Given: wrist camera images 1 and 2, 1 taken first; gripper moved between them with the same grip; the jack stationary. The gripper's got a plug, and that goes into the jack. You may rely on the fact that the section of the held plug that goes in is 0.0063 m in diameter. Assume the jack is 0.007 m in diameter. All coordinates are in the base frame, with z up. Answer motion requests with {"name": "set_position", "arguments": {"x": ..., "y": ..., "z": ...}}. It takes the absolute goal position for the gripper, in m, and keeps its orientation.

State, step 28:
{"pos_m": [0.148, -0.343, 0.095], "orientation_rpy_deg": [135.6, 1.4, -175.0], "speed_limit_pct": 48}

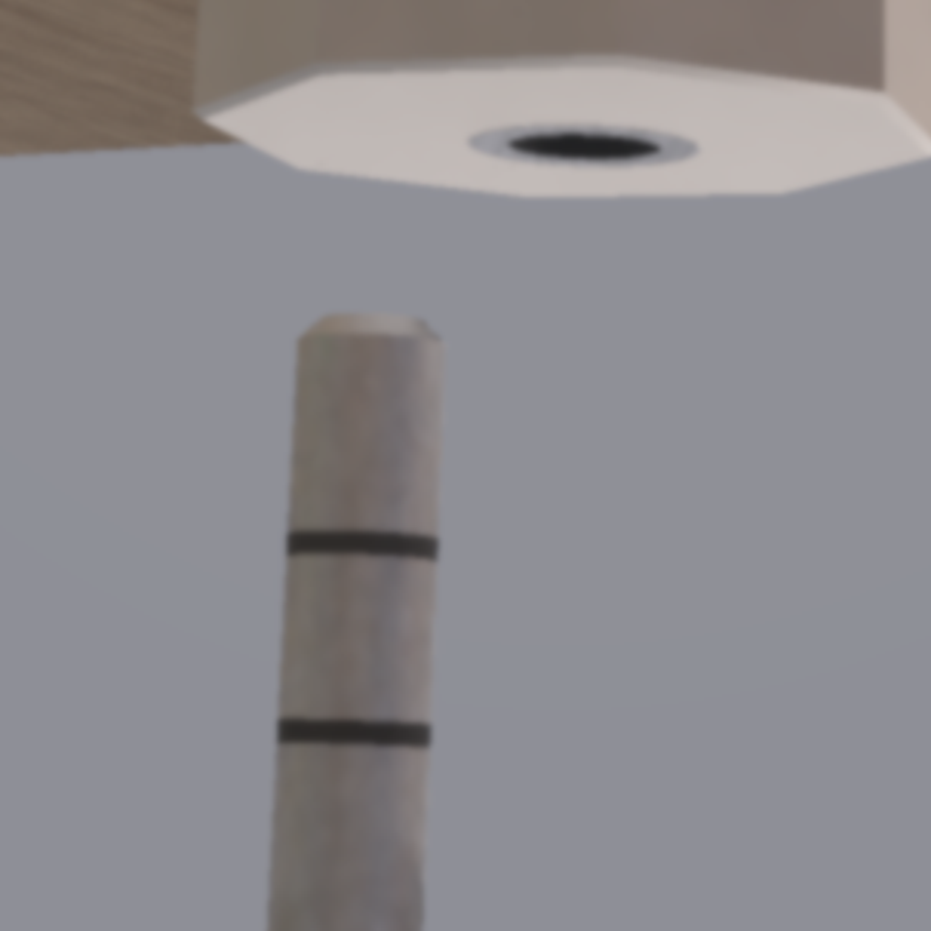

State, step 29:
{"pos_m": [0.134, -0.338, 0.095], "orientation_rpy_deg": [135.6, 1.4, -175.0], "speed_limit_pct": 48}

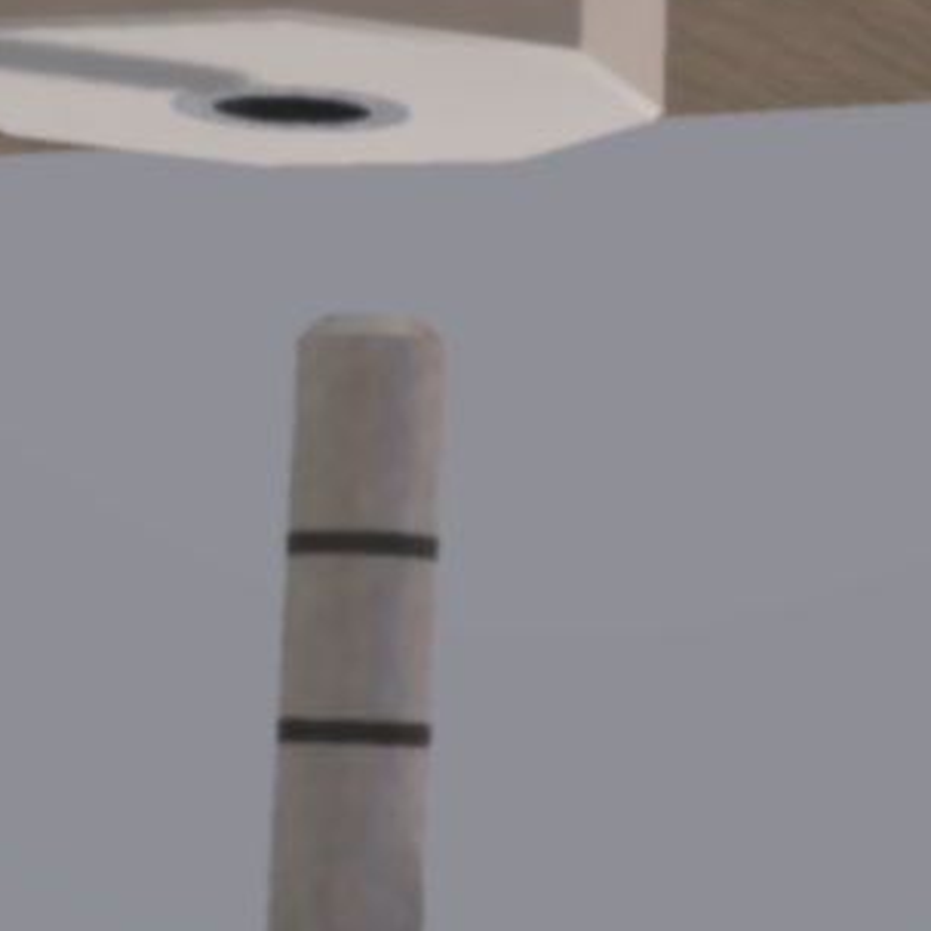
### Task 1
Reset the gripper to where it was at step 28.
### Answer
{"name": "set_position", "arguments": {"x": 0.148, "y": -0.343, "z": 0.095}}

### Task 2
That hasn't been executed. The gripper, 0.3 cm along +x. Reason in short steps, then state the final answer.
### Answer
Now at [0.134, -0.338, 0.095]
Move by [0.003, 0.000, 0.000]
x: 0.134 + 0.003 = 0.137
y: -0.338 + 0.000 = -0.338
z: 0.095 + 0.000 = 0.095
Answer: {"name": "set_position", "arguments": {"x": 0.137, "y": -0.338, "z": 0.095}}

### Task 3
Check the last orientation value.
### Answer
[135.6, 1.4, -175.0]
